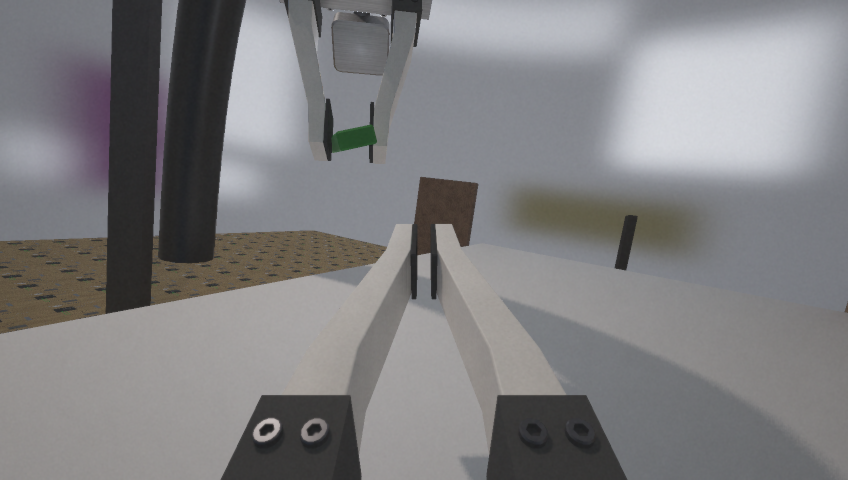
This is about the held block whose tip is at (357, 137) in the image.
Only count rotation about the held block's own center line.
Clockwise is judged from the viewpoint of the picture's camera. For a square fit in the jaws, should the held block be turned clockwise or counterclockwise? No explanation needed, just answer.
Clockwise
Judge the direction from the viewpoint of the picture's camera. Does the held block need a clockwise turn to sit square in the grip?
Yes
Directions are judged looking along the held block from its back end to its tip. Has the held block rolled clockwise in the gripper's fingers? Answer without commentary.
Yes
